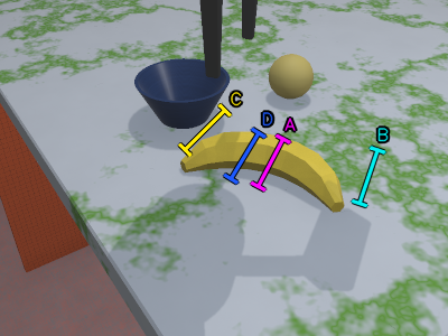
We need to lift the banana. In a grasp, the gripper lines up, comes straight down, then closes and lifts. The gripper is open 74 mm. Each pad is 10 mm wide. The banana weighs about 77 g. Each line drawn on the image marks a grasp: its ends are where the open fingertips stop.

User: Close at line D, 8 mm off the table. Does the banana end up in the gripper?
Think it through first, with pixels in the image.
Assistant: Open fingertips: (230, 178) and (258, 133)
Way in: clear.
The fingers overlap it by 21 mm from their tips.
Width at the pads: 34 mm
Once gripped, the pads press on it about 5° from head-on.
Weight: about 77 g
Center of mass: (266, 160), 21 mm horizontally from the middle of where it's gripped
The pads can hold that.
Answer: Yes.
